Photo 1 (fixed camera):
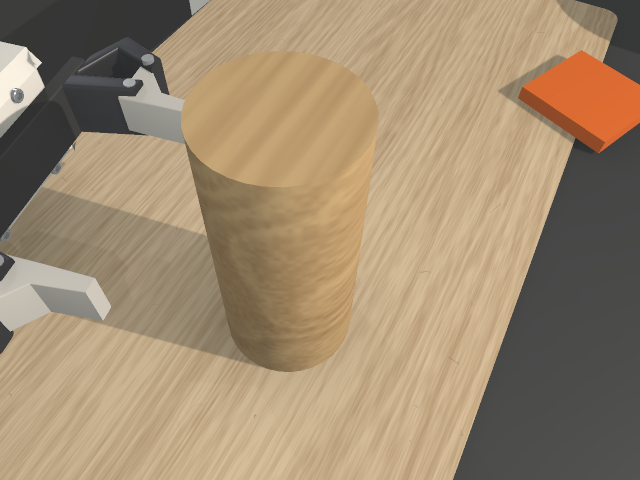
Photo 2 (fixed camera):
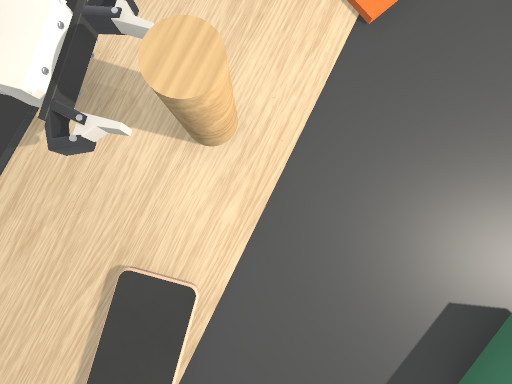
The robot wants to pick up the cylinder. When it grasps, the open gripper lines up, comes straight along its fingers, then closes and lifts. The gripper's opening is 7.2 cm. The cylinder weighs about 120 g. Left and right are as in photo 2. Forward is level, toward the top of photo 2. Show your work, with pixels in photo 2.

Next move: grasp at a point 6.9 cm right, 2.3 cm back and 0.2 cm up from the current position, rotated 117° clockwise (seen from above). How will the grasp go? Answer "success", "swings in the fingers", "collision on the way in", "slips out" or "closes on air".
Open fingertips: [196, 78] and [269, 142]
Their height above the table: 5.5 cm
Way in: a finger hits the cylinder at [207, 59].
Answer: collision on the way in
